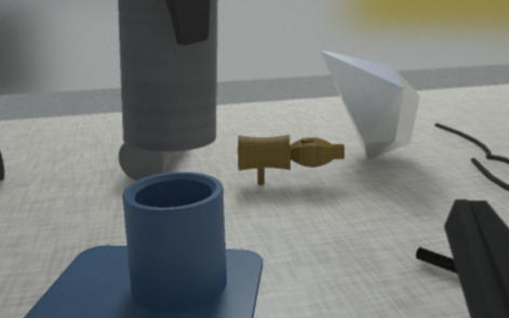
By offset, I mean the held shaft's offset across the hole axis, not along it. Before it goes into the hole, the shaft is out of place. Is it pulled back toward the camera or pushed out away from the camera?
Pulled back

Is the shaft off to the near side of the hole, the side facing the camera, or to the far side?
near

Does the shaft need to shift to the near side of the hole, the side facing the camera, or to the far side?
far

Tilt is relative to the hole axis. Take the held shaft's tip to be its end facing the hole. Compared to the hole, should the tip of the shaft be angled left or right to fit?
Right.

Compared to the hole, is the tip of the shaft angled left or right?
Left.

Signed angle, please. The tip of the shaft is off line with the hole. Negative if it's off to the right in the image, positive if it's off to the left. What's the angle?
3°
